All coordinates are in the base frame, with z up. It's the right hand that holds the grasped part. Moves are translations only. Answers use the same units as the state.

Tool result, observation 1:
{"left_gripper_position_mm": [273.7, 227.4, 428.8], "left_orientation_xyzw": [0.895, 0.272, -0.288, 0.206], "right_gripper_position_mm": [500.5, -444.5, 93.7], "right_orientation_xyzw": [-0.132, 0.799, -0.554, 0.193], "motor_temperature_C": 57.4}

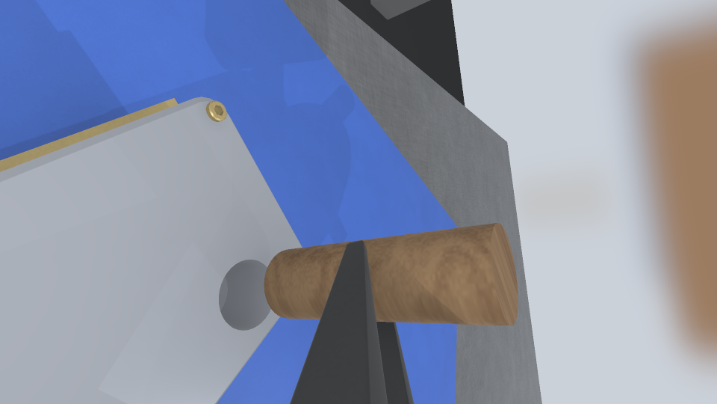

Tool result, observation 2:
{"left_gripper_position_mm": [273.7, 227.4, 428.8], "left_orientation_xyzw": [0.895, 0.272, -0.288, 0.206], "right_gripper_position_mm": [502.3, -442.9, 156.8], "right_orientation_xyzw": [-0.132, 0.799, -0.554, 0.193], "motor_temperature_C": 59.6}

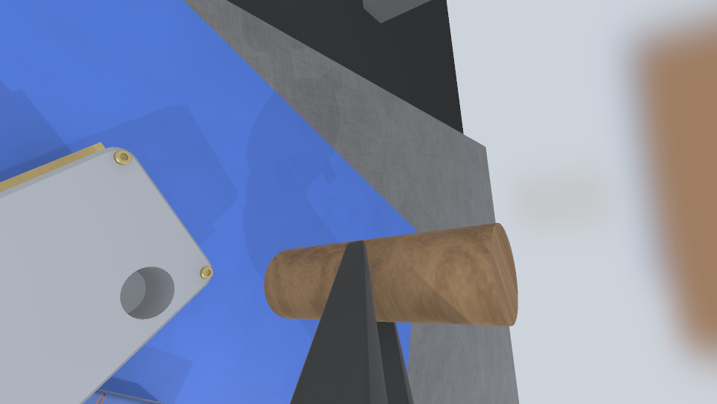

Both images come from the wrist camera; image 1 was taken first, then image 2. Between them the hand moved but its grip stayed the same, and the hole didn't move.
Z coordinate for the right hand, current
156.8 mm
